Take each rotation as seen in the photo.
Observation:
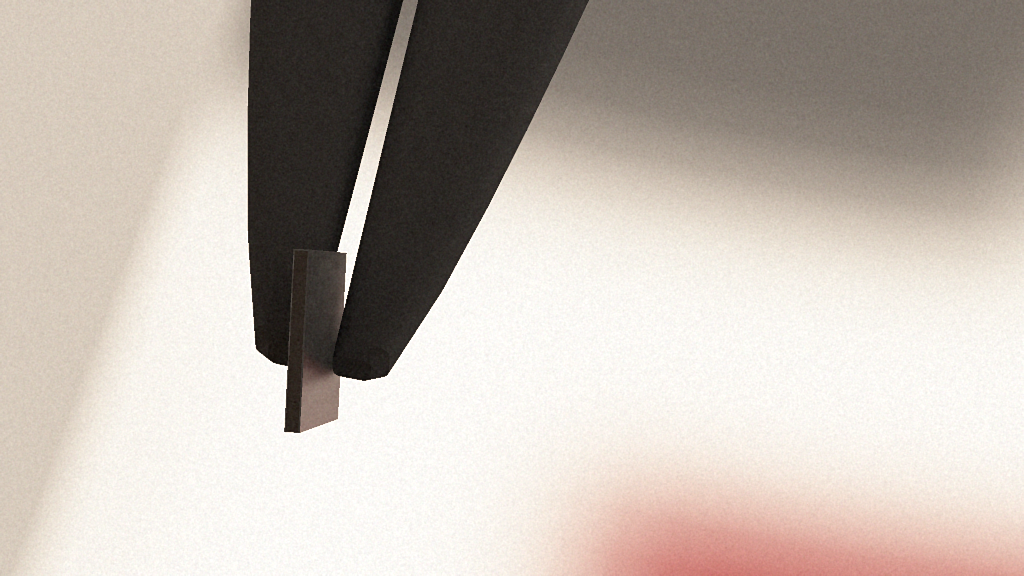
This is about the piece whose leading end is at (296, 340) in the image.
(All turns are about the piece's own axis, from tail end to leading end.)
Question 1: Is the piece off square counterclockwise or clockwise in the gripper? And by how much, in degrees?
Counterclockwise, 8°

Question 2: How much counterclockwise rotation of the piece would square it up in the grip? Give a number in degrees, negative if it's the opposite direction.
-8
